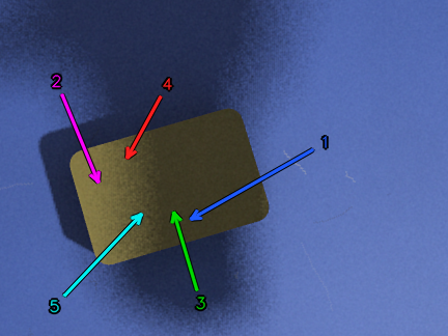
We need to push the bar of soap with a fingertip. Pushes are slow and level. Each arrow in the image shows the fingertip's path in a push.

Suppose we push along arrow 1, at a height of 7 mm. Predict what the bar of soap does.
It slides, and turns clockwise by about 25° (seen from above).
